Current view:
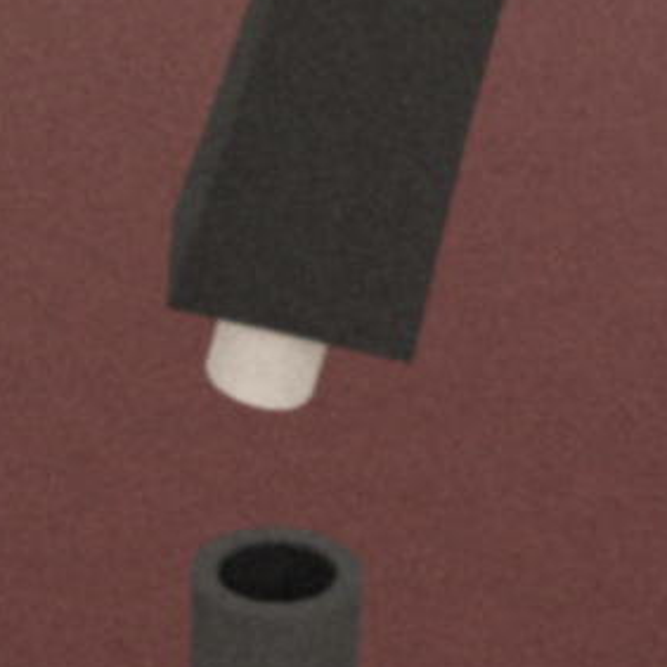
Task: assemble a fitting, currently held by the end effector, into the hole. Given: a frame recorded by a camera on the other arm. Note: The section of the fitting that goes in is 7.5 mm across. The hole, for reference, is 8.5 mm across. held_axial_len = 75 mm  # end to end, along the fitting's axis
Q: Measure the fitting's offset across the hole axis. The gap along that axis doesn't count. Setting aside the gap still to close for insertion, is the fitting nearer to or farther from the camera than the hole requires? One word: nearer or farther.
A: nearer

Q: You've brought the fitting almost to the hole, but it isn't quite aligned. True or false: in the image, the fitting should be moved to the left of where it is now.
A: False

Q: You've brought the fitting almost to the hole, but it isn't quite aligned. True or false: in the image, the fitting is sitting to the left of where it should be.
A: True

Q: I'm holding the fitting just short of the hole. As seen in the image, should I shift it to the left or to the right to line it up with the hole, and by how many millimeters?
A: To the right, 1.6 mm

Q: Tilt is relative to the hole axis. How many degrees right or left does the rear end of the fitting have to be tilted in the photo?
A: 14.1° left.

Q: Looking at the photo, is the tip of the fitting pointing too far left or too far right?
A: It's pointing too far left.

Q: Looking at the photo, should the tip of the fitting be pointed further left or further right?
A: It should be pointed further right.

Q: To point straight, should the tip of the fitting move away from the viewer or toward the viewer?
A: toward

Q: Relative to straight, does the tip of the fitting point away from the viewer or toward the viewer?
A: away
